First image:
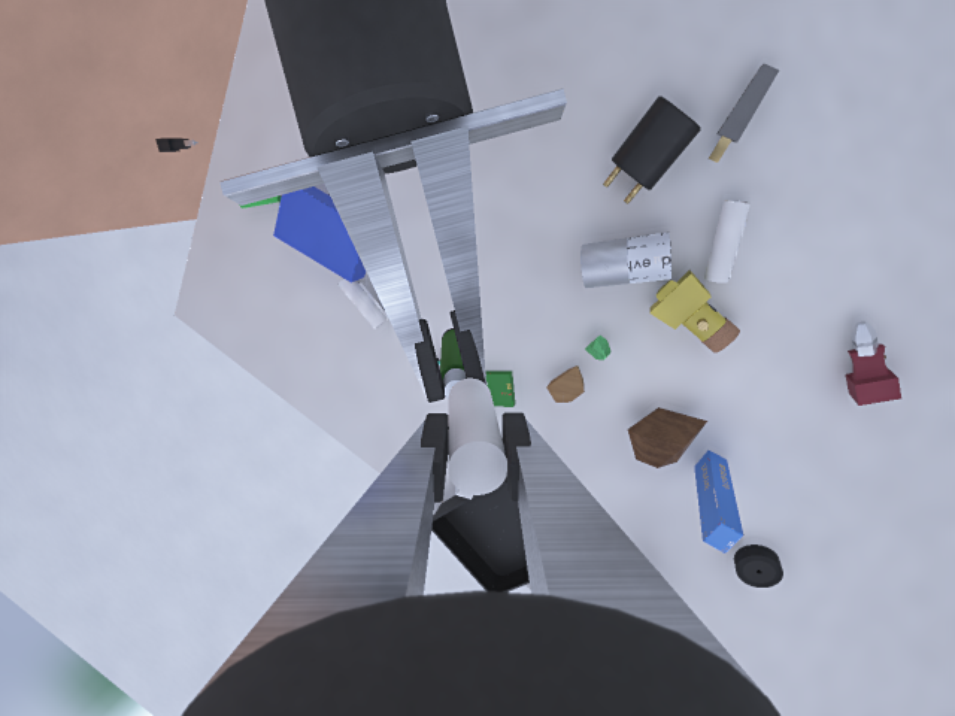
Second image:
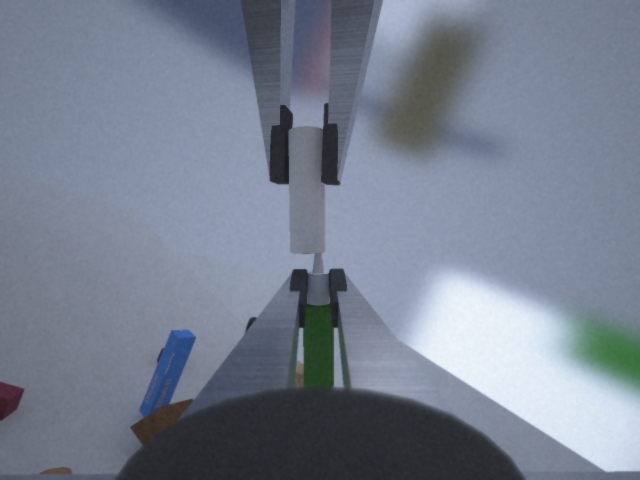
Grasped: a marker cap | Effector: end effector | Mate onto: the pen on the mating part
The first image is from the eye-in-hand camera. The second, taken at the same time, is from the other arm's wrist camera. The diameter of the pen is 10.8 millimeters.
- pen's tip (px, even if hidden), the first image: (457, 400)
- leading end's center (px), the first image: (469, 398)
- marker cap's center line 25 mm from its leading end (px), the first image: (473, 425)
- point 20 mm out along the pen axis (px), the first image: (458, 421)
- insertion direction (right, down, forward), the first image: [-0.05, -0.30, 0.95]
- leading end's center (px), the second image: (307, 252)
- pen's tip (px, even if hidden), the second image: (318, 252)
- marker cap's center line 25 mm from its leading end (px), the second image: (307, 196)
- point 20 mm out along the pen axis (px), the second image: (317, 208)
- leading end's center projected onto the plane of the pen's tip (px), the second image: (307, 252)
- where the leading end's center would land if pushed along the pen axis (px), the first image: (469, 398)
